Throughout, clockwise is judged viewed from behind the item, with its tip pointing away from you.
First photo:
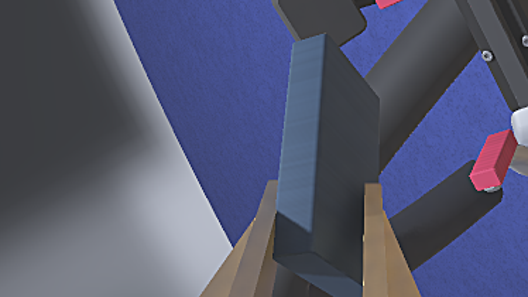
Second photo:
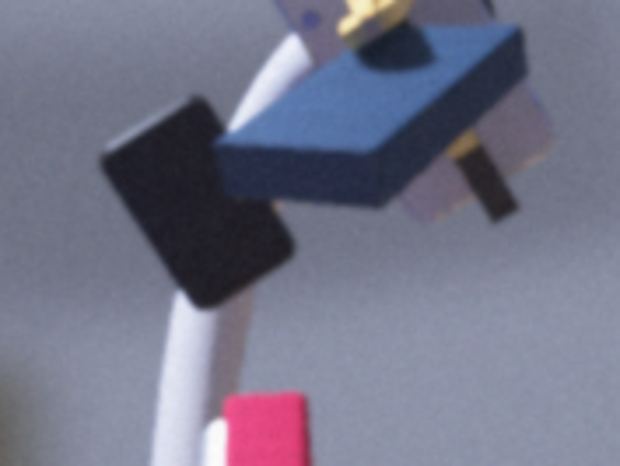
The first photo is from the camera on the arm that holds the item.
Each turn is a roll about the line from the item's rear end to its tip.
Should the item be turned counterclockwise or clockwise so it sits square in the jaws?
clockwise
